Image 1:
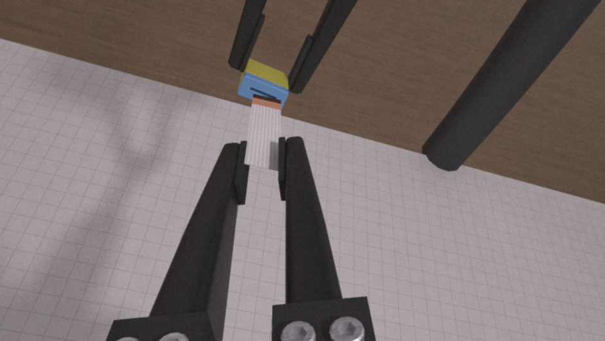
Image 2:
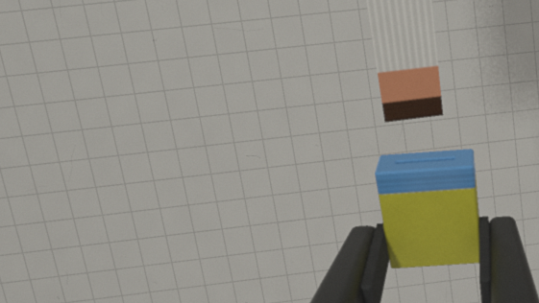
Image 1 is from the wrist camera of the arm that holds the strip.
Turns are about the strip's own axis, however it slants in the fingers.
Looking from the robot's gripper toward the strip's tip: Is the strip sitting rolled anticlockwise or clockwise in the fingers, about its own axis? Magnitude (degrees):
21° clockwise
